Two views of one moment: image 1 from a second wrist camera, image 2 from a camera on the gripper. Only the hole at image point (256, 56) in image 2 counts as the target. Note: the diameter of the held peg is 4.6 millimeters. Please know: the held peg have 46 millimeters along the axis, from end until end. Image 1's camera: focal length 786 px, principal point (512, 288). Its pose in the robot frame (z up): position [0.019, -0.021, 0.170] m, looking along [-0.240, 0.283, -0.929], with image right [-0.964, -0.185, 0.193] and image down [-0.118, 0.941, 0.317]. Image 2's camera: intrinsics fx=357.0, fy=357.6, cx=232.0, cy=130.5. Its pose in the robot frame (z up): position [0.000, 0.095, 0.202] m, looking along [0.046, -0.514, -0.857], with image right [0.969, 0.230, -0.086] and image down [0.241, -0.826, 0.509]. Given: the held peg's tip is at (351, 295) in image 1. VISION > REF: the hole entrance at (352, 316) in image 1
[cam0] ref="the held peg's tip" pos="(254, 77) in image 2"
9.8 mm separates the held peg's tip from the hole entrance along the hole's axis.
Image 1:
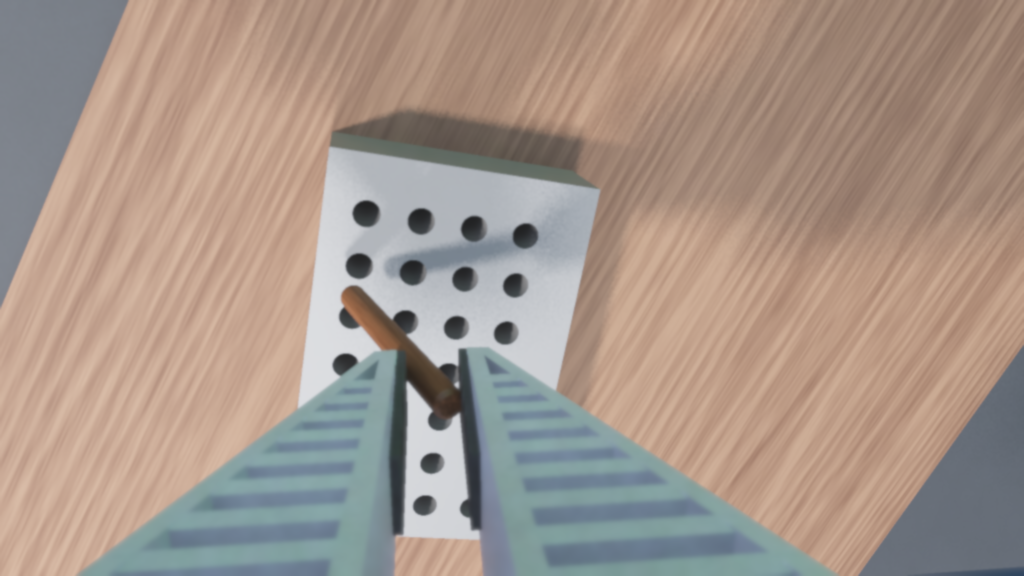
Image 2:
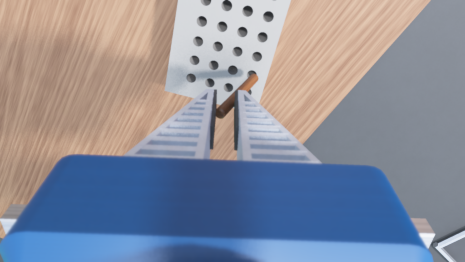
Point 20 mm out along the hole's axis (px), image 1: (352, 356)
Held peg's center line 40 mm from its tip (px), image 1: (433, 387)
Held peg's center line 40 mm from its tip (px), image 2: (224, 108)
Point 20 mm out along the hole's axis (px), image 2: (255, 70)
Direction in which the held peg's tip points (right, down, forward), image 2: [0.36, -0.44, 0.82]
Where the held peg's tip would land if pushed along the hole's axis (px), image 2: (255, 70)
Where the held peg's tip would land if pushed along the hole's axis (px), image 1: (351, 279)
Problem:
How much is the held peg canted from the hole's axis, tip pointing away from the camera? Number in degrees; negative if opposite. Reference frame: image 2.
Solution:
2
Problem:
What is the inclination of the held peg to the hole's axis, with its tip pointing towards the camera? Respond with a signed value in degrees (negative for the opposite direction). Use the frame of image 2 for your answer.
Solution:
-2
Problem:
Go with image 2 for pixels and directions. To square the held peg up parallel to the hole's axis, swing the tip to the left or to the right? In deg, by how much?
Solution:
Left, 16°
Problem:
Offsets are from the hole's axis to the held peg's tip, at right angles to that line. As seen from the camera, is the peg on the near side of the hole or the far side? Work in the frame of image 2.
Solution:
far
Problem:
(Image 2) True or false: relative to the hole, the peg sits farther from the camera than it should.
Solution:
True
